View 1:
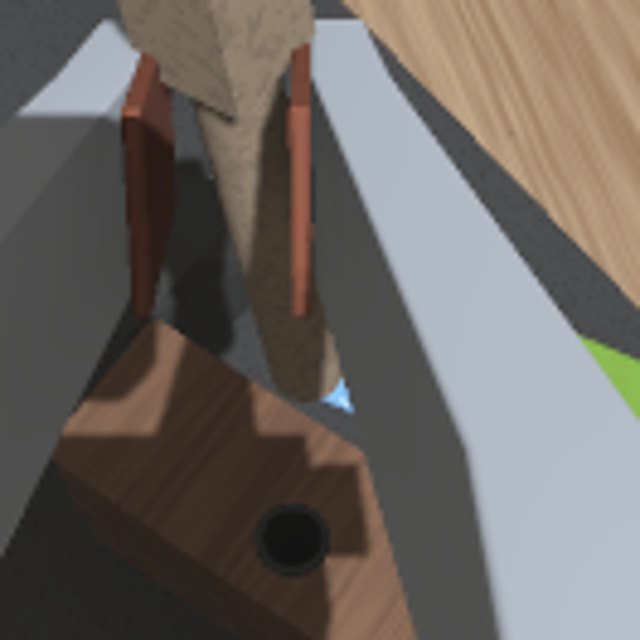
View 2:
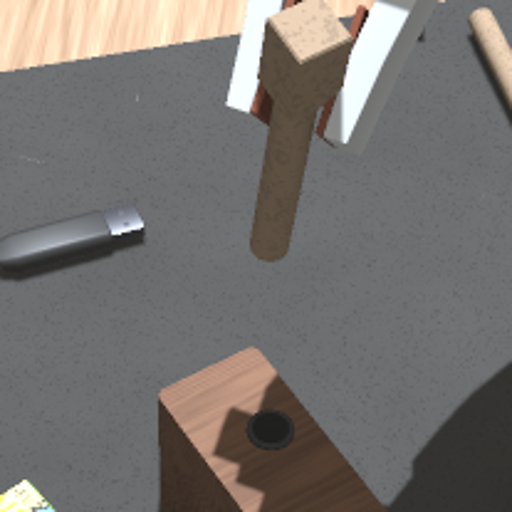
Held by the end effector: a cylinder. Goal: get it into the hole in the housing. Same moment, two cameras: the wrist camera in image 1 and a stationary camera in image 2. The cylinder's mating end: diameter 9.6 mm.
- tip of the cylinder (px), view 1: (307, 370)
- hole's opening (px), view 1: (292, 538)
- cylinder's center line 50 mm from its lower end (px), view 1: (248, 136)
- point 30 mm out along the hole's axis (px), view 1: (287, 489)
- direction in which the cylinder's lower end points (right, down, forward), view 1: [0.11, 0.67, 0.73]
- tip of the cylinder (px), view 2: (269, 244)
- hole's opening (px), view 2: (270, 427)
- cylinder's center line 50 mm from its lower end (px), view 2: (291, 125)
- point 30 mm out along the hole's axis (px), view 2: (276, 362)
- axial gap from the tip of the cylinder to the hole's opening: 77.1 mm
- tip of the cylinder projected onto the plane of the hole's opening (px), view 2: (255, 429)
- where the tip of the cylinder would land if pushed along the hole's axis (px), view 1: (313, 526)

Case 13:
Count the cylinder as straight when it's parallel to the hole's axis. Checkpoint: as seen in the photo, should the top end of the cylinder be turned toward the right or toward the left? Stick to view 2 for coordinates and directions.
left

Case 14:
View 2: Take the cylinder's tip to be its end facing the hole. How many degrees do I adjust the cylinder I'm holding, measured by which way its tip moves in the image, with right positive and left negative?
3°

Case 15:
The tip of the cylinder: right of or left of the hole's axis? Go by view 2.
left

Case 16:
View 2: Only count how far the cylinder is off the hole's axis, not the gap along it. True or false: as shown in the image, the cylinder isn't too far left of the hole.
False

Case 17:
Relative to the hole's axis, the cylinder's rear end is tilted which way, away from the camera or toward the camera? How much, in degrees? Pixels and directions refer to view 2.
toward, 10 deg

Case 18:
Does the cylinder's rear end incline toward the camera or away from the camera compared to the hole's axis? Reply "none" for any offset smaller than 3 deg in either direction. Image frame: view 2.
toward
